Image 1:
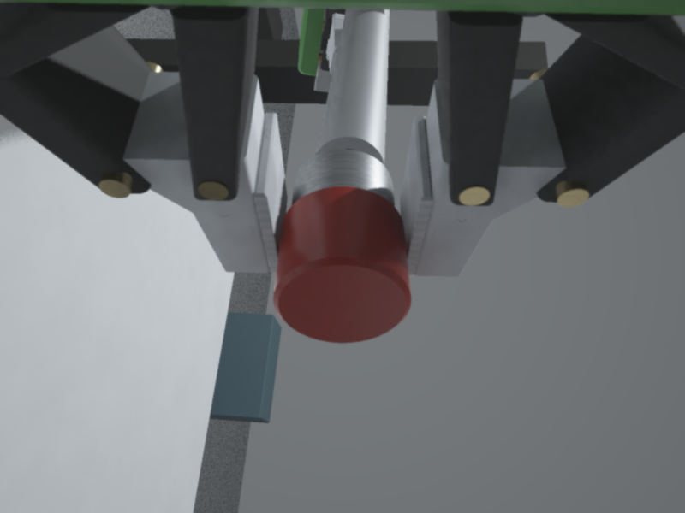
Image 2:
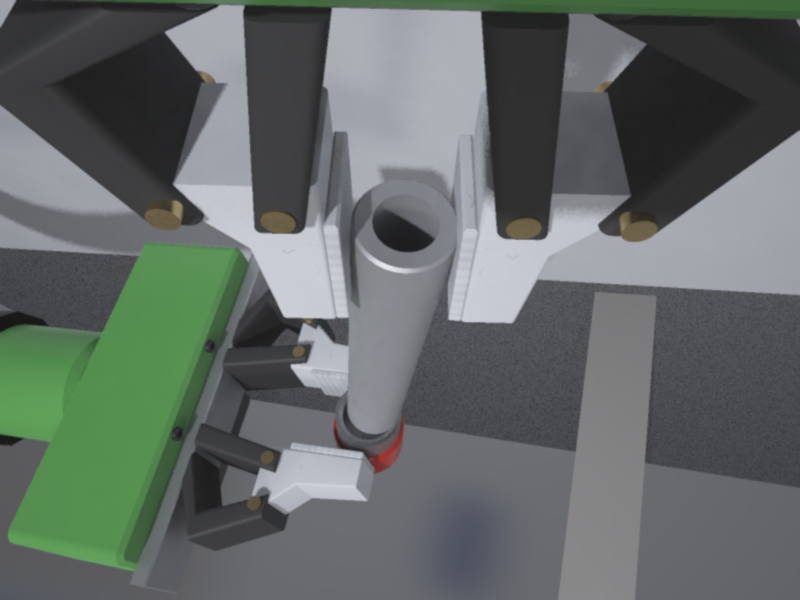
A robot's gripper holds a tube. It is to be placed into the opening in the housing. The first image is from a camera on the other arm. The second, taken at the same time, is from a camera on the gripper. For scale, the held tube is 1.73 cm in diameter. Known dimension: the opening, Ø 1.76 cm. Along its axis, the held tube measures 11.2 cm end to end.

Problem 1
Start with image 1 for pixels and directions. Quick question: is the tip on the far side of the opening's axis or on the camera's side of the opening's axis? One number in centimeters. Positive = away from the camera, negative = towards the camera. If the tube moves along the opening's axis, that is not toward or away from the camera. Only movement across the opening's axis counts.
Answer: 0.24
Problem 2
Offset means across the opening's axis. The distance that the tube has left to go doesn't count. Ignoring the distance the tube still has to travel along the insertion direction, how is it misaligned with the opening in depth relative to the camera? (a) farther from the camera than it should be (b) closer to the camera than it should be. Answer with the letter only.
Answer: a
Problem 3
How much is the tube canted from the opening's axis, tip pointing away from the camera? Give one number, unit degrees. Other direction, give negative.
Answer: -4
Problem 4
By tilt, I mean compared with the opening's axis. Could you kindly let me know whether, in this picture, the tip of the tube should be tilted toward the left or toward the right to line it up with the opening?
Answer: The tip should be tilted toward the right.
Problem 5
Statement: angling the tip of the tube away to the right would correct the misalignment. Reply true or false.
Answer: true
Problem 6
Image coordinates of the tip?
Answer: (349, 167)
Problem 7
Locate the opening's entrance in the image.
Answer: (343, 190)
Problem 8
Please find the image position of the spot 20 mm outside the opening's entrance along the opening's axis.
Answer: (343, 139)
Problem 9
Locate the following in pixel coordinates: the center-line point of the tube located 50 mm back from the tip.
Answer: (359, 78)
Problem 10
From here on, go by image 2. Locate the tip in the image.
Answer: (374, 407)
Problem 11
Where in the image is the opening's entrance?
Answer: (368, 413)
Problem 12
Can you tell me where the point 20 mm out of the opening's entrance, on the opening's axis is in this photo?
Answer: (367, 392)
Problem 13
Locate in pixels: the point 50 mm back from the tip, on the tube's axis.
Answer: (383, 355)
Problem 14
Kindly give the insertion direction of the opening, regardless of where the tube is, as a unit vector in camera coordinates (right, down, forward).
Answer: [-0.03, 0.49, 0.87]
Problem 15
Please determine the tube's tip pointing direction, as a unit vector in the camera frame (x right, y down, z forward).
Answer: [-0.08, 0.42, 0.91]
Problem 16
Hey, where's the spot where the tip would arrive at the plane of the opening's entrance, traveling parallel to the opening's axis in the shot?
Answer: (374, 418)
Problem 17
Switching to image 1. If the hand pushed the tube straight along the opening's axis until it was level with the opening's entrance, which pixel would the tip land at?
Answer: (349, 198)
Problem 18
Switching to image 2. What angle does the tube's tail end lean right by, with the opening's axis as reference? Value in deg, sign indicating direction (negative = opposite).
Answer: 3
